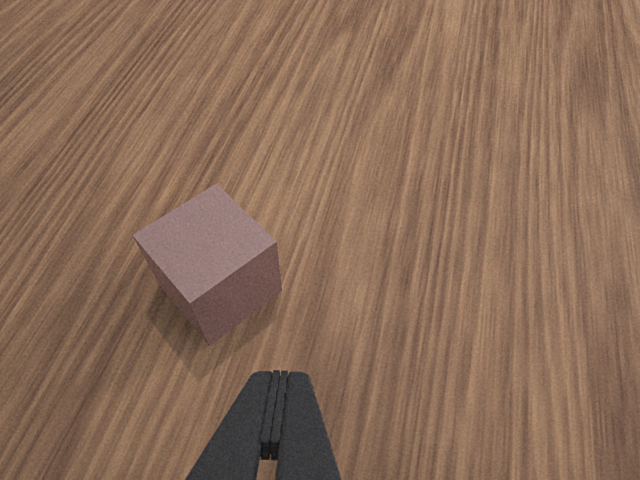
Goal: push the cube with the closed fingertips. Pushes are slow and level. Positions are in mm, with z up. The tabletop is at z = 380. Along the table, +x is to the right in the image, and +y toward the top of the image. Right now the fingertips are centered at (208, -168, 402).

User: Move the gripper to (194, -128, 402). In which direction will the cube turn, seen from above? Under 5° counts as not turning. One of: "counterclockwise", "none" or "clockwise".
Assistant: counterclockwise

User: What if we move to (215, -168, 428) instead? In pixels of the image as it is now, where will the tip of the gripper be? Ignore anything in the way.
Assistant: (303, 341)

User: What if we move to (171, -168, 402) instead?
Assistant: (145, 377)
